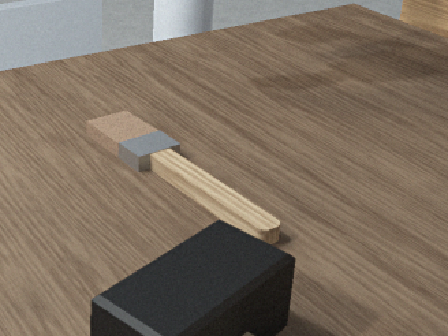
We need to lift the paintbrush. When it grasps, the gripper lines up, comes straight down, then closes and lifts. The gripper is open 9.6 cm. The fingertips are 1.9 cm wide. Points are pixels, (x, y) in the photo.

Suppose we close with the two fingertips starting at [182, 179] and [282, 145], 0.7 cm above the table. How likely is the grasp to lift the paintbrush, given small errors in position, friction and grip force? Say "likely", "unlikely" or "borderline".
unlikely
